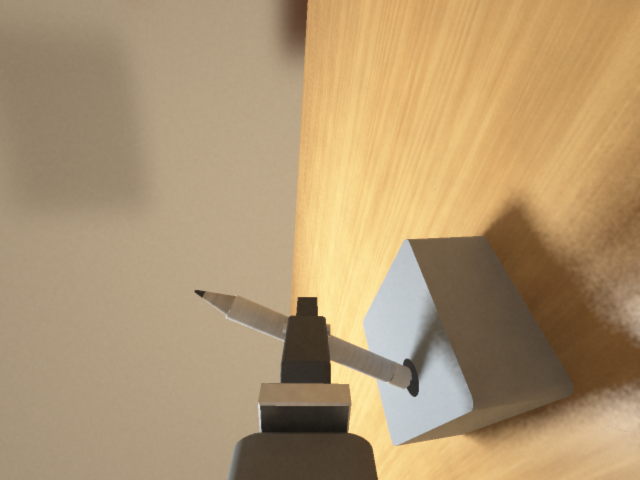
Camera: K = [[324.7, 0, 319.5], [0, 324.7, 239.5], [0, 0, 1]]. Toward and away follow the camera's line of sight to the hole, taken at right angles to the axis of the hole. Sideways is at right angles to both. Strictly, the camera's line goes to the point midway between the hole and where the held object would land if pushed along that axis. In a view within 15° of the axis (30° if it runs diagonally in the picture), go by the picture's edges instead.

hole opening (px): (410, 377)
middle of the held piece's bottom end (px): (405, 378)
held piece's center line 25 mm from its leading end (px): (365, 361)
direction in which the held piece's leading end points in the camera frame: [0.88, 0.43, 0.21]
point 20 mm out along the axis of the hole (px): (374, 382)
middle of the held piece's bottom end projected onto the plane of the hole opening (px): (410, 378)
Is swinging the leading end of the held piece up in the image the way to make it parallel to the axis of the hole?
yes
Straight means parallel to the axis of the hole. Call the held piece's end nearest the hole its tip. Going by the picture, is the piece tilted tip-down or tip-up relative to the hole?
tip-down
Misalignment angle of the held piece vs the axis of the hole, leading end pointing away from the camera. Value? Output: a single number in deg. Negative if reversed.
15.4
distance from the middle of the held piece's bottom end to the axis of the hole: 0.8 mm
